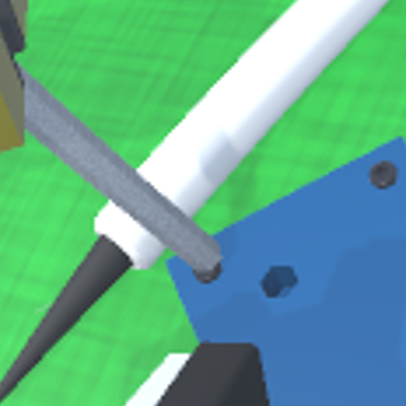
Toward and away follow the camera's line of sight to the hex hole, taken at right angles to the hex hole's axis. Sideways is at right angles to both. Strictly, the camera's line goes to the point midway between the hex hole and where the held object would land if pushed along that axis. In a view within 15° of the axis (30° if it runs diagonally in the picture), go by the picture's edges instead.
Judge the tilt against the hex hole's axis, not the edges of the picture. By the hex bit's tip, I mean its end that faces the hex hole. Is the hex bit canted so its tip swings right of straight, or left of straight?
Right

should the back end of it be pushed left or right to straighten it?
right

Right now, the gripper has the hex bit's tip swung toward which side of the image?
Right

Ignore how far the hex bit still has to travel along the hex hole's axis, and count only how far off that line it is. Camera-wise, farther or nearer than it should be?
Farther

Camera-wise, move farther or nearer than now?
Nearer

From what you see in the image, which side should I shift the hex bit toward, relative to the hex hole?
The right

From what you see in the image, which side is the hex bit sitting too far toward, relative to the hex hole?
The left
